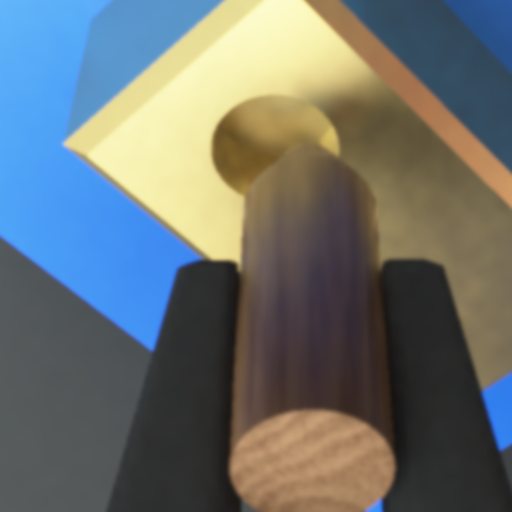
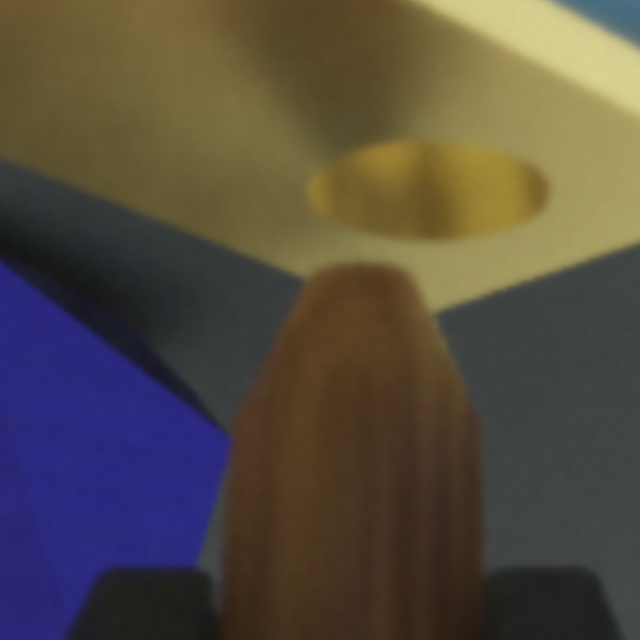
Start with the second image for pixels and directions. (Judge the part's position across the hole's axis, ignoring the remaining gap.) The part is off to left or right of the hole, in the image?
Left
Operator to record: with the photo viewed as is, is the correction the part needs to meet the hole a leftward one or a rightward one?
Rightward
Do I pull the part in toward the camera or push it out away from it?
Pull it in toward the camera, 0.8 mm.
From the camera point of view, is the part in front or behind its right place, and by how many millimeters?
Behind, 0.8 mm
